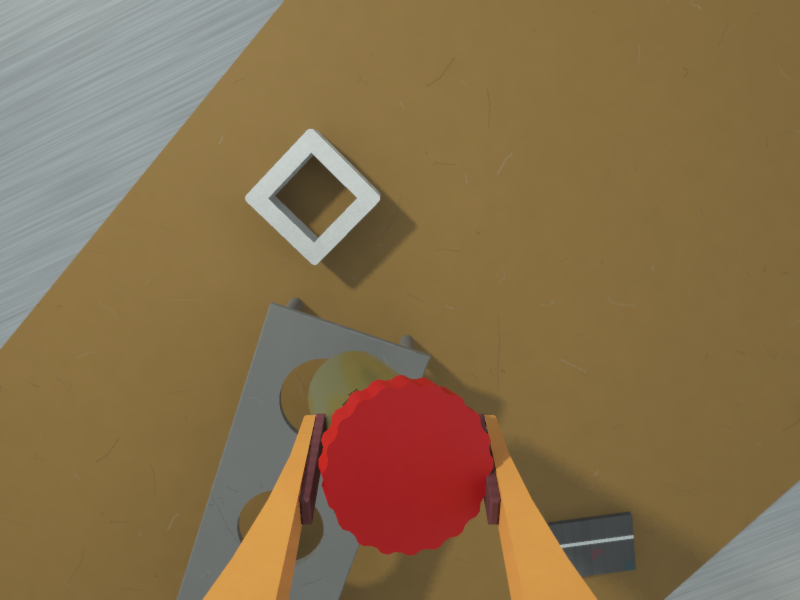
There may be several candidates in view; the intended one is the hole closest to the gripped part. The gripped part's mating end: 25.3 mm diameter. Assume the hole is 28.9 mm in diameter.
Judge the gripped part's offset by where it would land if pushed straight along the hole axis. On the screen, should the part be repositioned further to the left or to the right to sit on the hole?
It should be repositioned further to the left.

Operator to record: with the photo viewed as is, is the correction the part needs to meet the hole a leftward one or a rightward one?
Leftward

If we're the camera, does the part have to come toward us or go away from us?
away from us

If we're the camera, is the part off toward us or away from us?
toward us

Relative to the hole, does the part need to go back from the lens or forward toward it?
Back from the lens, 14 mm.

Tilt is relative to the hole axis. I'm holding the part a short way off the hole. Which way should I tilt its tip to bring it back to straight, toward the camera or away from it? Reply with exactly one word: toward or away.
toward

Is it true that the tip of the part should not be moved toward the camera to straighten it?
No

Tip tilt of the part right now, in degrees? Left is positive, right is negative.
+10°

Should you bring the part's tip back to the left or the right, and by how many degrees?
The right, 10°
